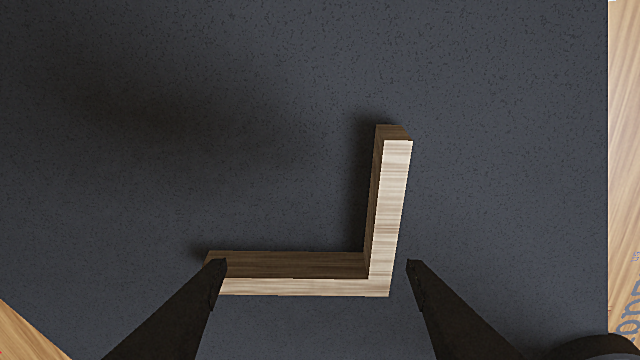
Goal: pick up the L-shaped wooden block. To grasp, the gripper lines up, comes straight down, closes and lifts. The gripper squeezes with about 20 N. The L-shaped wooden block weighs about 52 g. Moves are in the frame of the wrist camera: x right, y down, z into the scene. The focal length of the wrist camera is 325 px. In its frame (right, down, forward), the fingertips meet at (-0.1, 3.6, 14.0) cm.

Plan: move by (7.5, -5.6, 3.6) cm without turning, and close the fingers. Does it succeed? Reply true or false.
false

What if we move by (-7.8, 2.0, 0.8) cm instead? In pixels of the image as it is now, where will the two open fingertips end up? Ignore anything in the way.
(59, 302) and (229, 303)

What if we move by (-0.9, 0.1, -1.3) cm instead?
(195, 273) and (392, 274)

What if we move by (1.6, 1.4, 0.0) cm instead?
(264, 296) and (443, 297)

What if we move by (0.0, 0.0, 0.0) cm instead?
(227, 263) and (406, 264)
